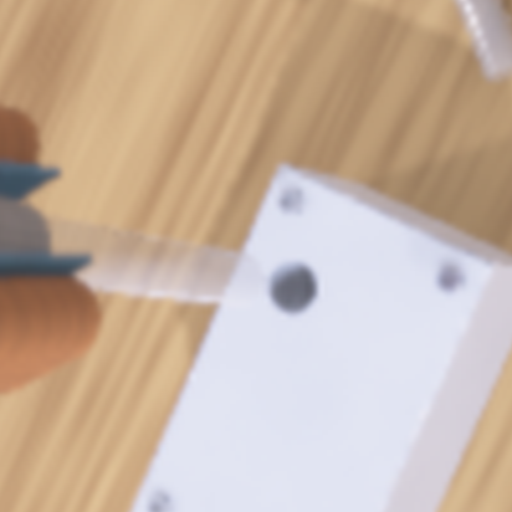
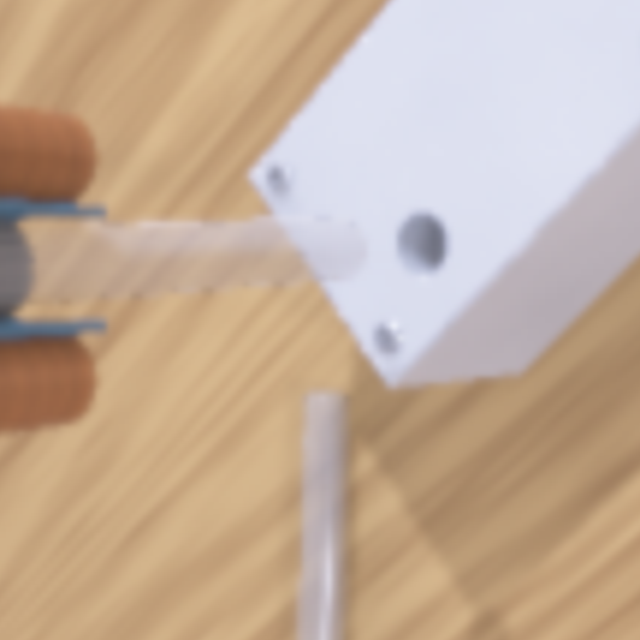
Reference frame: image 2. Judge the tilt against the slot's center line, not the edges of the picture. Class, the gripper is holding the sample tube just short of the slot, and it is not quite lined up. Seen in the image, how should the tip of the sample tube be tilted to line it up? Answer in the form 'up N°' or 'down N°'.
down 2.8°
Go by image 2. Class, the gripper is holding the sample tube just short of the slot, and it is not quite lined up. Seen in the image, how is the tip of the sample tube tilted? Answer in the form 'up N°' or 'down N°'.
up 2.8°
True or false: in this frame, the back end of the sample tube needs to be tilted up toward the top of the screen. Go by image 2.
True
